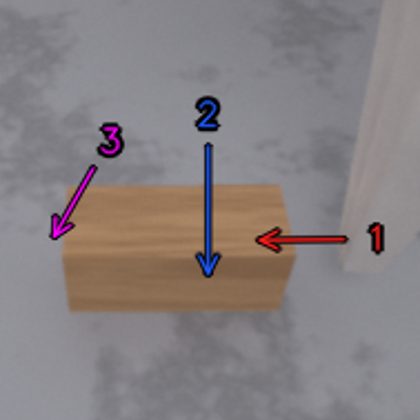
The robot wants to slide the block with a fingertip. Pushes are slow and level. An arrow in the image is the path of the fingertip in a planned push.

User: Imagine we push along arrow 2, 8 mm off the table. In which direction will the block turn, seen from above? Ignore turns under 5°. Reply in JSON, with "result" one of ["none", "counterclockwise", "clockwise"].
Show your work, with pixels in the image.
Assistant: The push goes from [208, 145] to [208, 273].
In the image, it goes mostly down.
The center of mass is at [173, 249]. Projected to the push's height, it's at [172, 258].
The push's line passes right of the center of mass.
Pushing down, right of the center of mass, turns it clockwise.
Answer: {"result": "clockwise"}
